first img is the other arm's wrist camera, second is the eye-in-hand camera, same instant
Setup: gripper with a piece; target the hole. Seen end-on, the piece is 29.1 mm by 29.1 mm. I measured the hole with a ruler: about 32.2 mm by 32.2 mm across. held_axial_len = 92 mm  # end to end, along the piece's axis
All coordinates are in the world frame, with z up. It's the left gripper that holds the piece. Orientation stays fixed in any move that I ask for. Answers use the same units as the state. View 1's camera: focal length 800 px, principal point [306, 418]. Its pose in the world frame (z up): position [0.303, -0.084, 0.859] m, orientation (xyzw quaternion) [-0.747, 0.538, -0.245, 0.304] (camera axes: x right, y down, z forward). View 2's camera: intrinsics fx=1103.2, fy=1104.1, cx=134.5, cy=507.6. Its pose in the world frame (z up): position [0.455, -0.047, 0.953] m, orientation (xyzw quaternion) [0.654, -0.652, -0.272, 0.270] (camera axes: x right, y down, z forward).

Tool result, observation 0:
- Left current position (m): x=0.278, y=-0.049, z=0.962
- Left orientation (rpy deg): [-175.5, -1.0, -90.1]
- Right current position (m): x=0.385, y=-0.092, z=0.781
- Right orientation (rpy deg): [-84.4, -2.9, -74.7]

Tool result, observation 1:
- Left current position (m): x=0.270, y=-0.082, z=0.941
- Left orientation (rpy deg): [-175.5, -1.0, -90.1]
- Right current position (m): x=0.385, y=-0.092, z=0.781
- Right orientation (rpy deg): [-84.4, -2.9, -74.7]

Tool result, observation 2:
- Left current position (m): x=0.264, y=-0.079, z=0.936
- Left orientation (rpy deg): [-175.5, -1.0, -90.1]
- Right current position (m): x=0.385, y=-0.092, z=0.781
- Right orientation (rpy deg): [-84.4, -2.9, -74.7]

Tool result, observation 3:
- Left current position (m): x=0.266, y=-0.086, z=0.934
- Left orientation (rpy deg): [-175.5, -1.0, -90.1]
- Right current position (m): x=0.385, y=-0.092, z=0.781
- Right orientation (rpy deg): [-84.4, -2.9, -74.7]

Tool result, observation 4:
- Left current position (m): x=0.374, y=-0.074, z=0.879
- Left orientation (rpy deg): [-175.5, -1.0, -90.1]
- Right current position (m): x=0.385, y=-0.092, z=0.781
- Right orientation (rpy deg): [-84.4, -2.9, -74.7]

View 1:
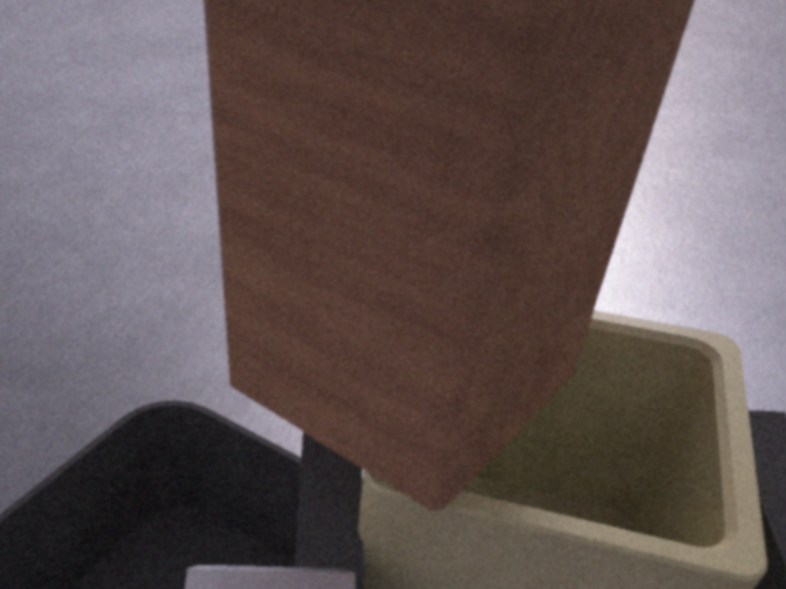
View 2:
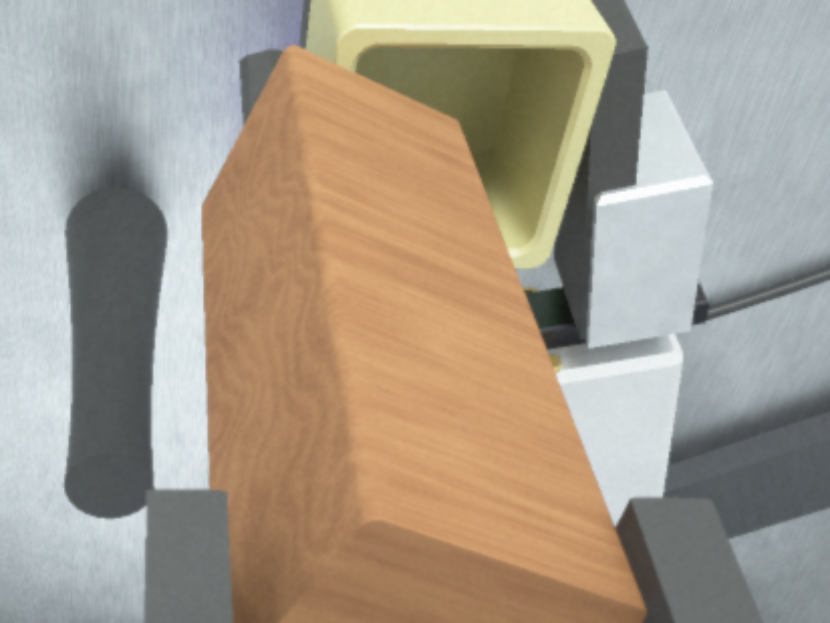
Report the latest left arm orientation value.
[-175.5, -1.0, -90.1]

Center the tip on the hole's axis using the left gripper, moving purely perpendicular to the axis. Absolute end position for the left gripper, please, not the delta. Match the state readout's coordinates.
x=0.376, y=-0.092, z=0.879
